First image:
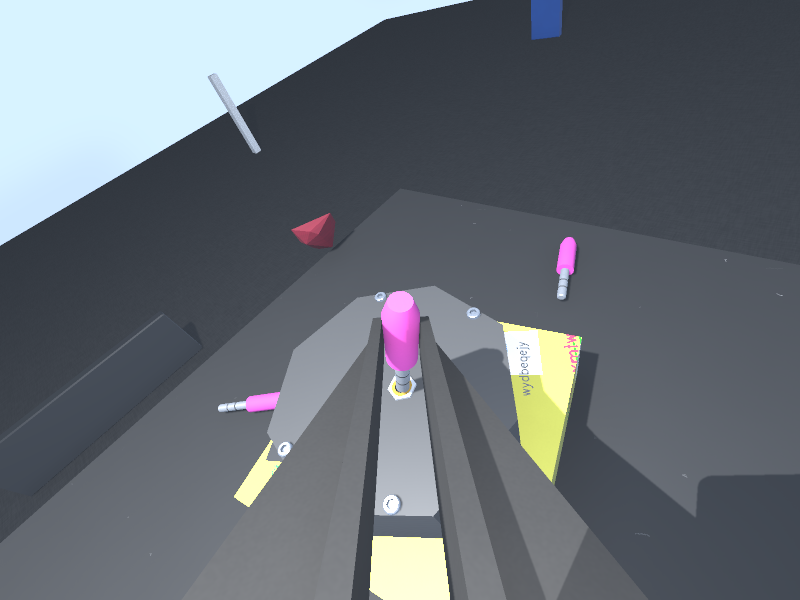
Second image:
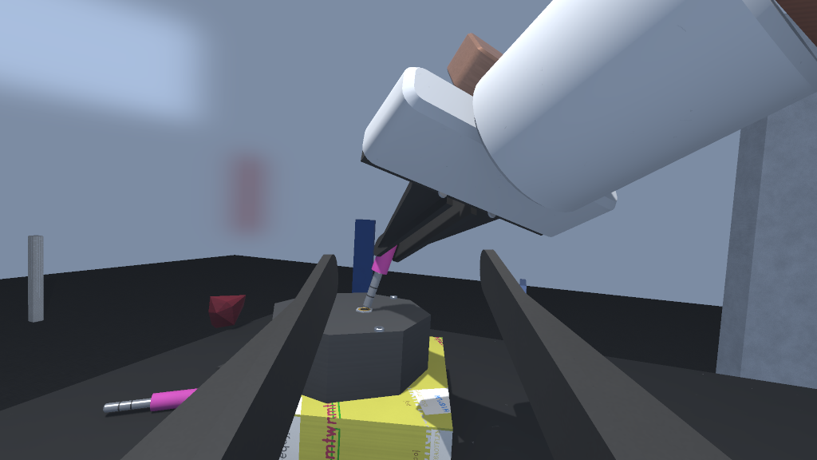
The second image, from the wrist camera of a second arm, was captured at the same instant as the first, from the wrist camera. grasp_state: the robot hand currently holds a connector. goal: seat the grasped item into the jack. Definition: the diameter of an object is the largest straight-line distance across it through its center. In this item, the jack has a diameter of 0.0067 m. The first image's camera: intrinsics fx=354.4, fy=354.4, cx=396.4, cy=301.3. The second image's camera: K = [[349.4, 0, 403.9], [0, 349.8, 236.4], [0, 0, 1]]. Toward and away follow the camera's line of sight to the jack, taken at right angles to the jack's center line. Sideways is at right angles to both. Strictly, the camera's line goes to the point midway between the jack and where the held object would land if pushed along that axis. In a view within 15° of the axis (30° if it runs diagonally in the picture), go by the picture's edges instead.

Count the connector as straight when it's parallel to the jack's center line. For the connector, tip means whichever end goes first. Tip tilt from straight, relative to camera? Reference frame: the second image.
1.7° away from the camera.

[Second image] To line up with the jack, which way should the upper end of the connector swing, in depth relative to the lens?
Away from the lens

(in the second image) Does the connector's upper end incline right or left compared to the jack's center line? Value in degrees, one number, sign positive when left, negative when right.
-16.5

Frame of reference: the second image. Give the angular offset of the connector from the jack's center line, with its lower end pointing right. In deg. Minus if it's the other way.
-16.5

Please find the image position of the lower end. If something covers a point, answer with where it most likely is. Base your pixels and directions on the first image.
(402, 386)

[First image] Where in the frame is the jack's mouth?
(401, 386)

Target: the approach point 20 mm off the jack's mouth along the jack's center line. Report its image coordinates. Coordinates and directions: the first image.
(388, 363)

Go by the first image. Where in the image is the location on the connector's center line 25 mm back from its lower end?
(402, 362)

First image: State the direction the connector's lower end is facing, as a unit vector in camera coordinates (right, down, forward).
[0.03, 0.60, 0.80]

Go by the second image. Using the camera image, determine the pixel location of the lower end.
(366, 306)

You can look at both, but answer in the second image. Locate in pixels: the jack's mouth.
(364, 309)

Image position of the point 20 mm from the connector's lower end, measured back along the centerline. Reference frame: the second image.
(374, 283)

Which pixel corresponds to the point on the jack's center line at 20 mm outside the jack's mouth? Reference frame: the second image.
(365, 284)

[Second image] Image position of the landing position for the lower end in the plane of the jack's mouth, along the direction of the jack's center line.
(366, 309)

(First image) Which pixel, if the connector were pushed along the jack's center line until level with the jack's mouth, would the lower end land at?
(404, 389)

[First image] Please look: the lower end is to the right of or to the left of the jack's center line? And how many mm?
0.3 mm right
